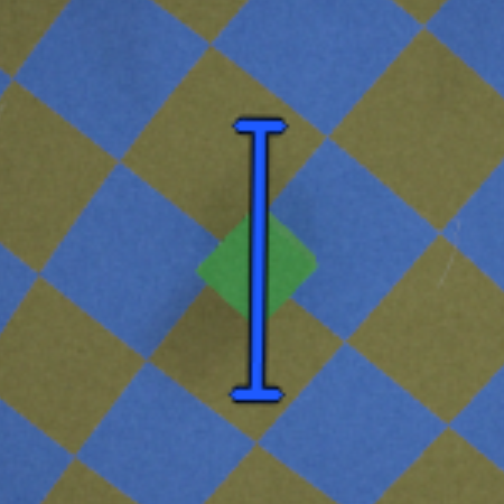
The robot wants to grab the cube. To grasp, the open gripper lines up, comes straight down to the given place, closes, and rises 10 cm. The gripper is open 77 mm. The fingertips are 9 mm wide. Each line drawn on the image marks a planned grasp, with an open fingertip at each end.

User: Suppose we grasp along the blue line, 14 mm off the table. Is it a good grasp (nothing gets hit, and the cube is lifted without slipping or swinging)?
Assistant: Yes
